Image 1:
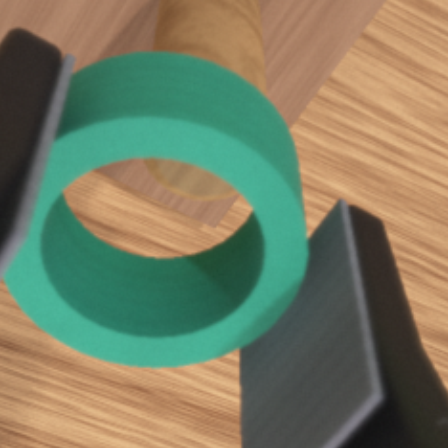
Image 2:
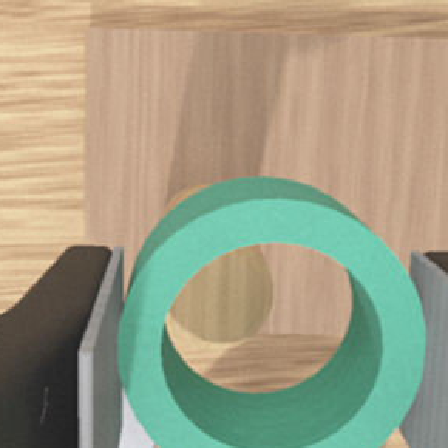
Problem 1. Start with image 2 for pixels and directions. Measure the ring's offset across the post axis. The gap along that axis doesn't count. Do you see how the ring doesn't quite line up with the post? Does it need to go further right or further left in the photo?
It needs to go further left.
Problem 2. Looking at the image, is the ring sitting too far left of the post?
No
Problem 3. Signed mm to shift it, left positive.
5.4 mm
